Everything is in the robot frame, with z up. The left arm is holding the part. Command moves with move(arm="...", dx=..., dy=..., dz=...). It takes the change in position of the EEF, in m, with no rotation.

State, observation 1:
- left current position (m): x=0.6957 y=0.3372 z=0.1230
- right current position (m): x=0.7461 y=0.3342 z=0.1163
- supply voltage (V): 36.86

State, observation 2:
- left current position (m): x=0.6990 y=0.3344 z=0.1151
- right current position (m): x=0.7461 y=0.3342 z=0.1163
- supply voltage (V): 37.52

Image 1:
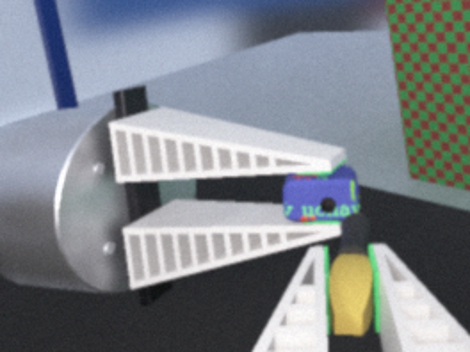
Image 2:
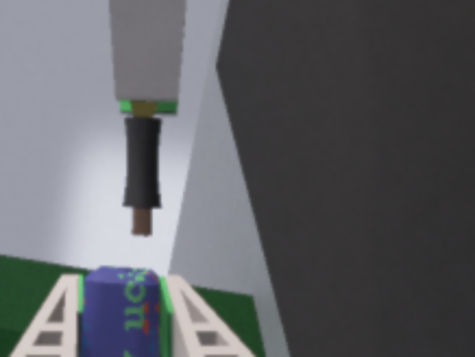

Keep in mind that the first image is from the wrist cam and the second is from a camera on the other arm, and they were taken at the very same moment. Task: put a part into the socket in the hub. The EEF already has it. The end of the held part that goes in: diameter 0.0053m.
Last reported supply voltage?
37.52 V

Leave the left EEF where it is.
move(arm="left", dx=0.0000, dy=0.0000, dz=0.0000)
